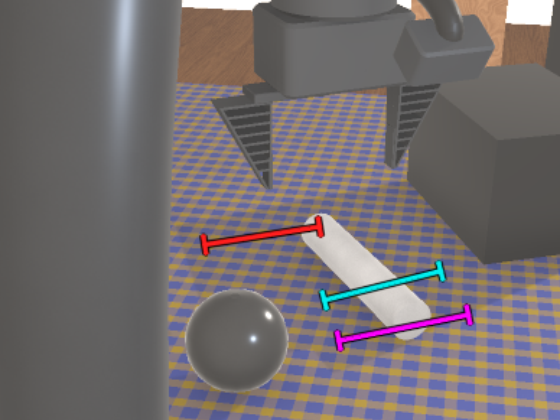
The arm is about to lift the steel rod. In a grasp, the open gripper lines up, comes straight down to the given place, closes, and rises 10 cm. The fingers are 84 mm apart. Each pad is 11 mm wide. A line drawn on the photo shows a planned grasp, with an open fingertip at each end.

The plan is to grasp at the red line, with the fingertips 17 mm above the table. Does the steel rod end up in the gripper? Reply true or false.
false
